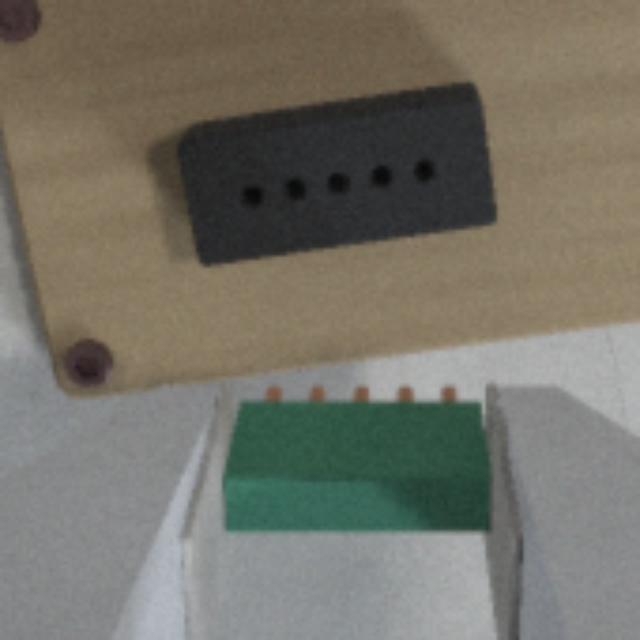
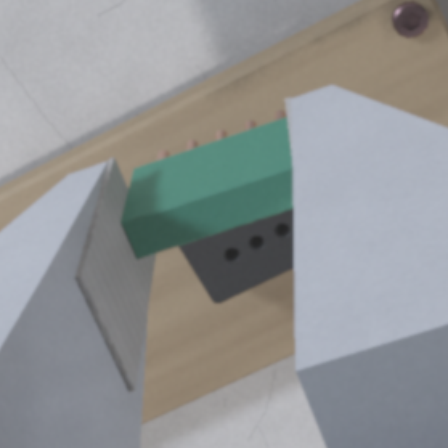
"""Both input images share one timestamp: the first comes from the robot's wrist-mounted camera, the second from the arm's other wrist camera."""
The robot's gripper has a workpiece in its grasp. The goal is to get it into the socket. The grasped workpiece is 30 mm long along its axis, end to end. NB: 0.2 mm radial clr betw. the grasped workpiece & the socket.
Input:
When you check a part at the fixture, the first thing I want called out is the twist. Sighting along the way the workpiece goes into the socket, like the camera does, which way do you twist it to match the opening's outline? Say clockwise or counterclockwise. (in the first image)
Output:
counterclockwise
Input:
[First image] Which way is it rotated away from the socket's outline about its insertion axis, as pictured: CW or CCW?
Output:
CW
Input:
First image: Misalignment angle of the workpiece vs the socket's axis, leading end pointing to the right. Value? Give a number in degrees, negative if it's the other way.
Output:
0
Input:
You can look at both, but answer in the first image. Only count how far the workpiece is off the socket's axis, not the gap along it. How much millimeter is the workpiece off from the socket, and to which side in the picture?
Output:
5 mm to the right
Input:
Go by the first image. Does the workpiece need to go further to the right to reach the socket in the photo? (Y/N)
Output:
N
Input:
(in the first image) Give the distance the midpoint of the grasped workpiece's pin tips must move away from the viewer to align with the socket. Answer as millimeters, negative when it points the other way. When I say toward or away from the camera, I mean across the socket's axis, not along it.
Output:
-23
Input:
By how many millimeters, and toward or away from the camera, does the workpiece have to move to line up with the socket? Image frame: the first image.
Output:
23 mm toward the camera.
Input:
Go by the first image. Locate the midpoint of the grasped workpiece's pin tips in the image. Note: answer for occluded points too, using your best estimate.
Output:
[361, 393]
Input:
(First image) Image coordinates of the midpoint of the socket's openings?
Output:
[337, 183]
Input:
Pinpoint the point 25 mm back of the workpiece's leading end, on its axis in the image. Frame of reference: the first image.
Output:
[358, 485]
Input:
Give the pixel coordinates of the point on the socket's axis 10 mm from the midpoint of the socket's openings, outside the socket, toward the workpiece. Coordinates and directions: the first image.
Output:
[334, 205]
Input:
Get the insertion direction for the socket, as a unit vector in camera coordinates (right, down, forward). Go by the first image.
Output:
[0.00, -0.37, 0.93]
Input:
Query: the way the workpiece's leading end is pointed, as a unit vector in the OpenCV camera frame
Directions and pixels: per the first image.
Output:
[0.00, -0.37, 0.93]
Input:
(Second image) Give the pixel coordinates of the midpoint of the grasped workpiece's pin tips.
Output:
[221, 135]
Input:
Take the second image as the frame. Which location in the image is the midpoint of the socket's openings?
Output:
[282, 230]
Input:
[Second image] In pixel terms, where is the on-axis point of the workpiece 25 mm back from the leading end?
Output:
[218, 198]
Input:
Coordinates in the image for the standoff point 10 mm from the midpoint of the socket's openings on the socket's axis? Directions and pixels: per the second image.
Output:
[284, 256]
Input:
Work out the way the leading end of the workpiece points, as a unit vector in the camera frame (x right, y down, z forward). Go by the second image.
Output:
[0.00, -0.35, 0.94]
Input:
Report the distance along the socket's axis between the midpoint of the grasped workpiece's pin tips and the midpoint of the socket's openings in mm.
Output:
8 mm
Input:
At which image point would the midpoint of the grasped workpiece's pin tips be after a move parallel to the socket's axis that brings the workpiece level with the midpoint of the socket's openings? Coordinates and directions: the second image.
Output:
[222, 119]
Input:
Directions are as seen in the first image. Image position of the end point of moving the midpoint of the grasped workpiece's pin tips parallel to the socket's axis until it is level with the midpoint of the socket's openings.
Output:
[362, 370]
